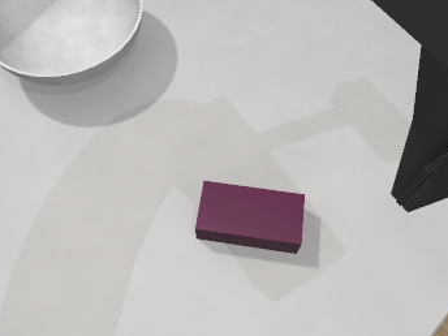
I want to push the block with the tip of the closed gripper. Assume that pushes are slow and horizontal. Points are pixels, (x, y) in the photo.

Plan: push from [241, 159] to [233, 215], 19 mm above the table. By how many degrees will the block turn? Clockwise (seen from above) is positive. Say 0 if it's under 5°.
-34

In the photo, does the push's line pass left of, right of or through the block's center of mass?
Left of it

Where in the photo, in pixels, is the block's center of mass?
[249, 216]

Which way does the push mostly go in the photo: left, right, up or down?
down
